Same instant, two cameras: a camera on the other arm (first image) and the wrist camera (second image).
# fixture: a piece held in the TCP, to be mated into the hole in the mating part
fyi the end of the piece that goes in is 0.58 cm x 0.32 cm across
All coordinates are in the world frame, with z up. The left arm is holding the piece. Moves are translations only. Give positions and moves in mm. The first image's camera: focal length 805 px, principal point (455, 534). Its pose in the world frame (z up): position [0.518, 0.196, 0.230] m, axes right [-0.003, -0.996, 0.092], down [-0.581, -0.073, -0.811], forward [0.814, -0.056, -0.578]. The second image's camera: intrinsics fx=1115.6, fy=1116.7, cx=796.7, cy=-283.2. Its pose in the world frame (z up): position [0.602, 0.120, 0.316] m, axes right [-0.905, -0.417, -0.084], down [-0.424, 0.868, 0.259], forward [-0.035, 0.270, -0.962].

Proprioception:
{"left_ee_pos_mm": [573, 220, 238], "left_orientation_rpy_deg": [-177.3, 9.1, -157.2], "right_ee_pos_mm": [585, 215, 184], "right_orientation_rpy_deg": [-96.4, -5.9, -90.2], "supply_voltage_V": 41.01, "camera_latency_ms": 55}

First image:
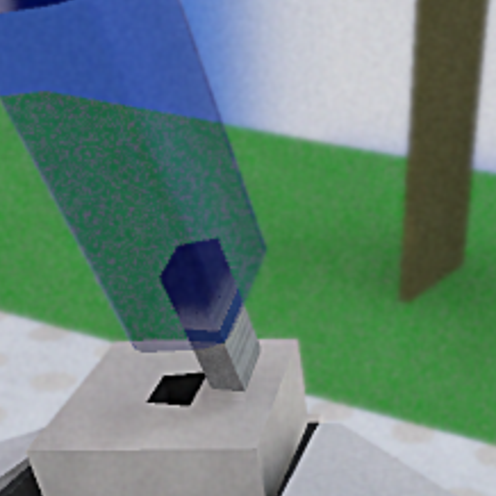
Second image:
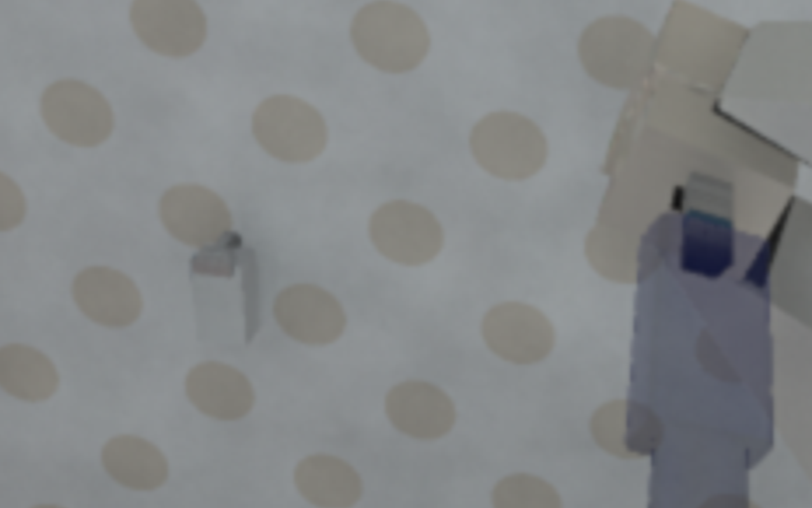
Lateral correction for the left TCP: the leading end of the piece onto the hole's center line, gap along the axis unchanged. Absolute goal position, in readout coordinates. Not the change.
[573, 225, 237]
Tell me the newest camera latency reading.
55 ms
